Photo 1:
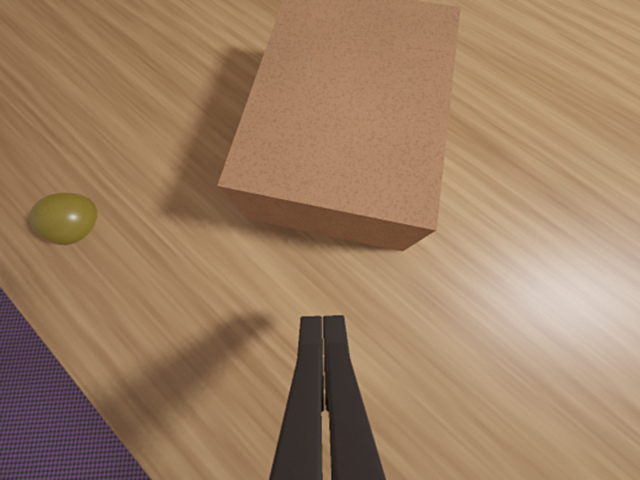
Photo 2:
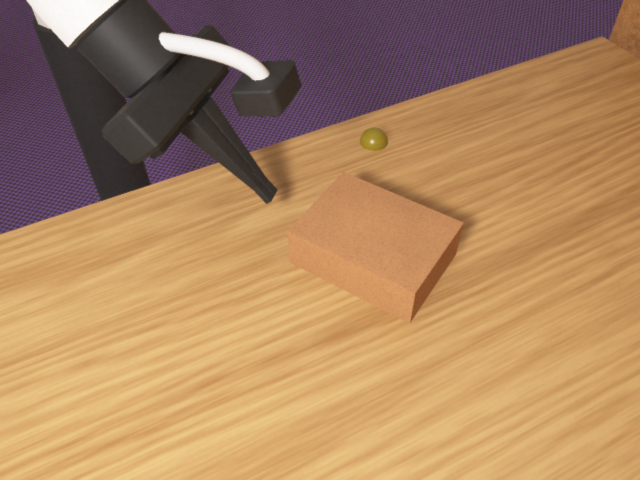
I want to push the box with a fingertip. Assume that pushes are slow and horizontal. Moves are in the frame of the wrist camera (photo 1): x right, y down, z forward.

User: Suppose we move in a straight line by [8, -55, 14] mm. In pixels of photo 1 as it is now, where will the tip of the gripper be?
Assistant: [339, 193]

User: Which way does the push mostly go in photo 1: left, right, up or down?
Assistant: up

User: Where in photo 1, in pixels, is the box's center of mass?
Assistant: [347, 119]

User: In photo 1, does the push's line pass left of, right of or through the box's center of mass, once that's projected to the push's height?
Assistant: Through it

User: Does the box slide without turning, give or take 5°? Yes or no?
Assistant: Yes
